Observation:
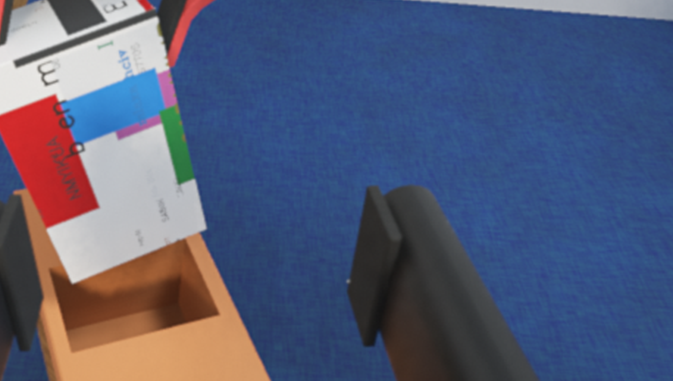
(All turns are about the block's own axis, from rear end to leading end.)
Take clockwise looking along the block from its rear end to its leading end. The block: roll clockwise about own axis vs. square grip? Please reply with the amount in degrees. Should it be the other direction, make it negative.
5
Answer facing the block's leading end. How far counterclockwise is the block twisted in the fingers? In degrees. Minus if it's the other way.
5
